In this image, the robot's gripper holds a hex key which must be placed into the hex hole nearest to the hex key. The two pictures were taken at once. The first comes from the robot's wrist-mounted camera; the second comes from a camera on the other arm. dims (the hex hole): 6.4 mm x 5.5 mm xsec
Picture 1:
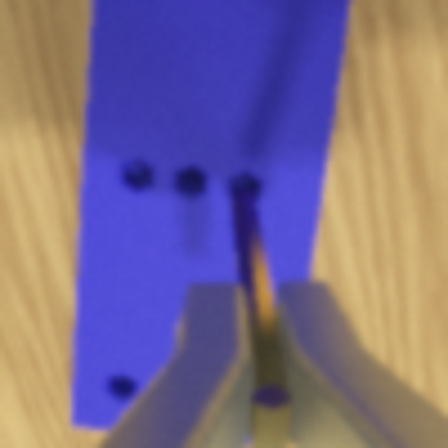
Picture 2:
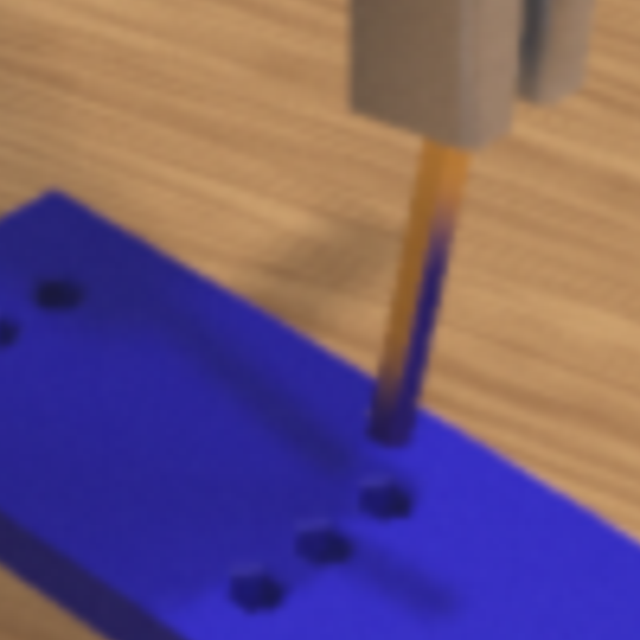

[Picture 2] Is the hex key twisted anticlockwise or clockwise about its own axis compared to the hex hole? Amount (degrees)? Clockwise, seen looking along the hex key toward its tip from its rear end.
Can't tell exactly from this view: somewhere between 6° clockwise and 31° anticlockwise. A closer look or another angle would help.
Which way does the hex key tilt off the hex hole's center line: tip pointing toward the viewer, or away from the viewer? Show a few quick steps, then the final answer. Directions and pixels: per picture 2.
Tip at x=388, y=436
30 mm back along its center line: x=438, y=186
If it were straight, that would be at x=421, y=195
The difference has a component of 12.5 px away from the viewer
At about 5.82 px/mm, that's 12.5 / 5.82 = 2.1 mm
Its rear end leans asin(2.1 / 30) = 4° that way, so its tip points toward the viewer
So: Toward
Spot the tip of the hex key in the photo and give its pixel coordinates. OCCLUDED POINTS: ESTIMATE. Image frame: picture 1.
x=242, y=202
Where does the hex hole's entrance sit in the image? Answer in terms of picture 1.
x=244, y=188
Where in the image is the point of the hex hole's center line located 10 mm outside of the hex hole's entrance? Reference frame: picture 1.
x=243, y=210
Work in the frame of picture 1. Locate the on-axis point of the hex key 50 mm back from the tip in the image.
x=263, y=354
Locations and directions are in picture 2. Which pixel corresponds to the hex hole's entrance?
x=385, y=498
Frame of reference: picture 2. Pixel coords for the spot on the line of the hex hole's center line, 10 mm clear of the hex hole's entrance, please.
x=396, y=423
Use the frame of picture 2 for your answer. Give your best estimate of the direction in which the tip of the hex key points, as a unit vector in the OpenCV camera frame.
[-0.07, 0.70, 0.71]
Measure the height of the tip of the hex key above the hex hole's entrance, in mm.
8.1 mm
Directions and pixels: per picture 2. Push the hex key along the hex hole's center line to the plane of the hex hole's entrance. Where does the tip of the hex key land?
x=380, y=495
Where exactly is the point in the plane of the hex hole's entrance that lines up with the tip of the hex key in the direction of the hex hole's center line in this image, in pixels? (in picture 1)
x=244, y=185
